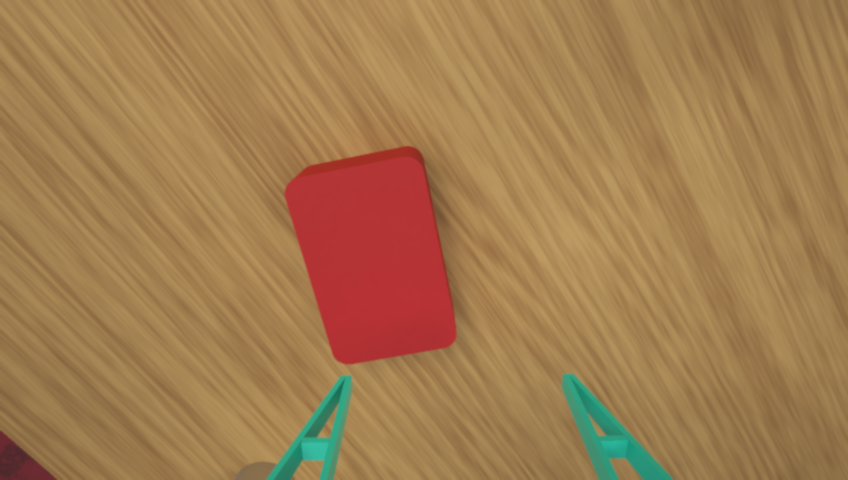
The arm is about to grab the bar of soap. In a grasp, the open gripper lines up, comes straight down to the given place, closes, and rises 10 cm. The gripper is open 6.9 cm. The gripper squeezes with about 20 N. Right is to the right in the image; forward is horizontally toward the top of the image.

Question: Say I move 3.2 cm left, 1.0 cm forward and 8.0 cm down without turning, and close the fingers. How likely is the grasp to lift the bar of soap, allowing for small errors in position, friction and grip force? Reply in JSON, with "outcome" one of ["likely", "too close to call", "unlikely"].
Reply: {"outcome": "likely"}

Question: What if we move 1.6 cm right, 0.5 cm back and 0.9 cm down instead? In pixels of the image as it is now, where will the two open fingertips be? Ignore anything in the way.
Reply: (402, 379) and (600, 377)

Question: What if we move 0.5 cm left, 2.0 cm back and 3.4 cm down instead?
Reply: (354, 372) and (524, 370)

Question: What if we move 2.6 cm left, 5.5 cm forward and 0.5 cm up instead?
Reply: (247, 226) and (491, 224)

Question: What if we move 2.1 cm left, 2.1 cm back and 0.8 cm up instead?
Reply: (287, 452) and (497, 450)
